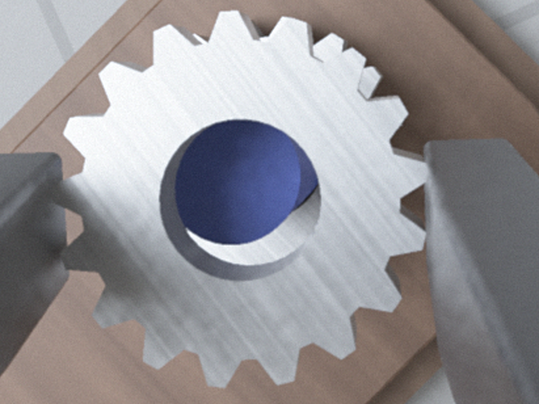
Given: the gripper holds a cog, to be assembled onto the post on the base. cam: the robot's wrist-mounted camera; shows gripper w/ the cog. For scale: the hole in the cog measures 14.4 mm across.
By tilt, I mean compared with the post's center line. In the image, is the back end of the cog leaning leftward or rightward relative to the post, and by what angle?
Rightward, 2°
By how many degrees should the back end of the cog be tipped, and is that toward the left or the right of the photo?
2°, toward the left.
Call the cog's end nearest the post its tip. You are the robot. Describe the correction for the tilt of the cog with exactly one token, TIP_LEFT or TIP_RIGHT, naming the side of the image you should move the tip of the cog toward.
TIP_RIGHT
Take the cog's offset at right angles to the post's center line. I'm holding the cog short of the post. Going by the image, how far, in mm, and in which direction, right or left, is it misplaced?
2.2 mm, right
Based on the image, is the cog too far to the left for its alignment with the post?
No
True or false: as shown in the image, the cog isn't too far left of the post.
True
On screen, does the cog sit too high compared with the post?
No
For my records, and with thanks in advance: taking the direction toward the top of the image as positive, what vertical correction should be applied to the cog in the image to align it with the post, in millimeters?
+1.1 mm
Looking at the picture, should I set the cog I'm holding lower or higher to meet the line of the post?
higher
